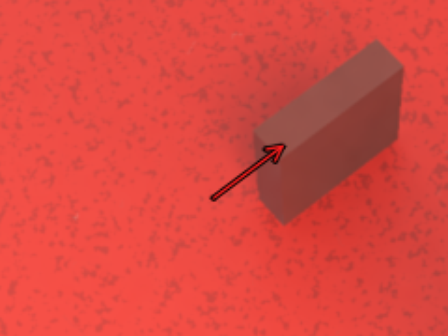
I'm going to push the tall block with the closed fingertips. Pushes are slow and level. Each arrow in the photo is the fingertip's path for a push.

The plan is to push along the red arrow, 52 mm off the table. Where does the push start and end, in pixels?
From [213, 198] to [282, 146]

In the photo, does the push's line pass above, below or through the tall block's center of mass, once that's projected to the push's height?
Through it

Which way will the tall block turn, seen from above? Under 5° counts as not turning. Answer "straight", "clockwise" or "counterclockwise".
straight
